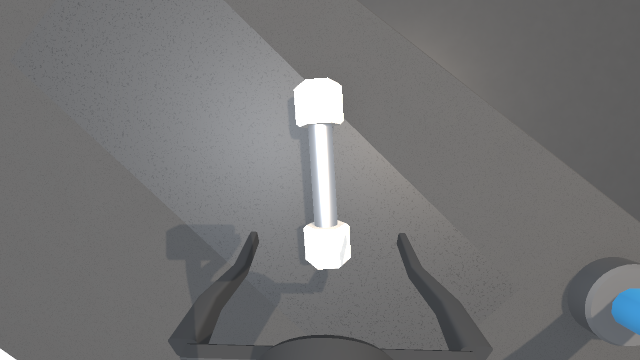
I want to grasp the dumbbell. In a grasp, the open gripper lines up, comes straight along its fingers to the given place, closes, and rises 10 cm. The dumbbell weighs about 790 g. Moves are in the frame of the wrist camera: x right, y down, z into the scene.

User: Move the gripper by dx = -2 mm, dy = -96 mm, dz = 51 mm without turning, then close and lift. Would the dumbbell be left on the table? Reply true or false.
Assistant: true
